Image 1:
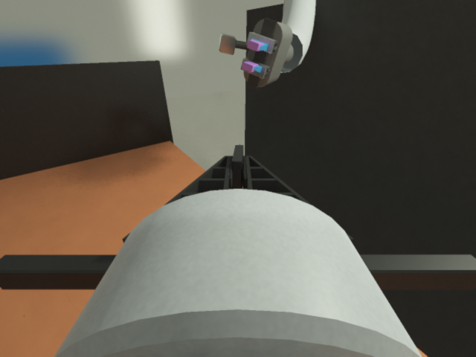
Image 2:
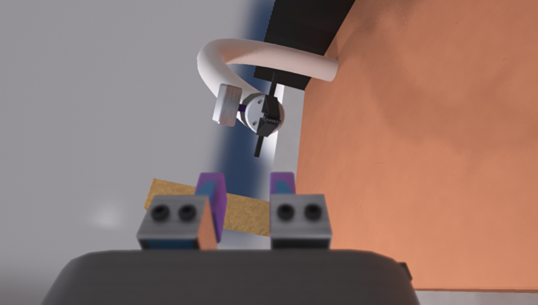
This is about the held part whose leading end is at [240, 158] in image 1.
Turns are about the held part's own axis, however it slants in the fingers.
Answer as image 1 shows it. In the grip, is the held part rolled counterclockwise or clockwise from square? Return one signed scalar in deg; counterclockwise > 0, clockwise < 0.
0
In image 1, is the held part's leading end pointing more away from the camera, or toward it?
away
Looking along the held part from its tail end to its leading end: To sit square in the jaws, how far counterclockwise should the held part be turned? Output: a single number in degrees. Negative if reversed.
0
